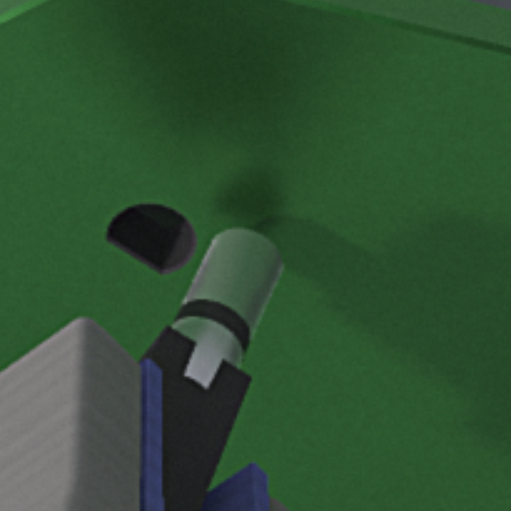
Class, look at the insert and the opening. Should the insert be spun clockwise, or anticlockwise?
clockwise
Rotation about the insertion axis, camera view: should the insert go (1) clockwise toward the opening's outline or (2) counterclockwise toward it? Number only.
1
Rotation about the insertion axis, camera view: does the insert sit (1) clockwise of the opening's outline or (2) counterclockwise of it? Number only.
2
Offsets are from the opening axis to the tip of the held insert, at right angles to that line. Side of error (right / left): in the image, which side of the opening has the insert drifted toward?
Right
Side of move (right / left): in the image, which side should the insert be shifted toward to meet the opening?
Left
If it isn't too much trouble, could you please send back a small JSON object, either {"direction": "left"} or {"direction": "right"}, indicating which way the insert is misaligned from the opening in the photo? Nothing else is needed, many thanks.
{"direction": "right"}
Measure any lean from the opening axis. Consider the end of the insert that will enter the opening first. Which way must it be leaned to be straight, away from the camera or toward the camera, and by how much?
Away from the camera, 8°
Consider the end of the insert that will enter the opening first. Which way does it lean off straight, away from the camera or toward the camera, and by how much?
Toward the camera, 8°
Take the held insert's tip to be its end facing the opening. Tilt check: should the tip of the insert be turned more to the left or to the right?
left
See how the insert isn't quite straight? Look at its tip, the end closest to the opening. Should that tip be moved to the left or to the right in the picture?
Left
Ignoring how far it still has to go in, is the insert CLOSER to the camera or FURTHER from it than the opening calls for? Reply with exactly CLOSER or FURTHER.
CLOSER
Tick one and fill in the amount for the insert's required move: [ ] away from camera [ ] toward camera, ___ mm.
Away from camera, 1.7 mm
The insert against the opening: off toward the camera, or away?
toward the camera
